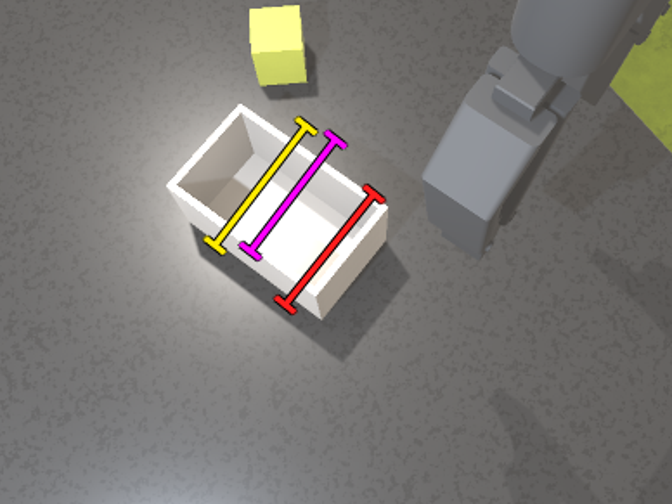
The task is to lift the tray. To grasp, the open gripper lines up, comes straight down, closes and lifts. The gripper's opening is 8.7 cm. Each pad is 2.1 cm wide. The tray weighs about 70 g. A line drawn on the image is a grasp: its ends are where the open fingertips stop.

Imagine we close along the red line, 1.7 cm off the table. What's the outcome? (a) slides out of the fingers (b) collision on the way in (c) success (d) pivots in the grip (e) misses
c
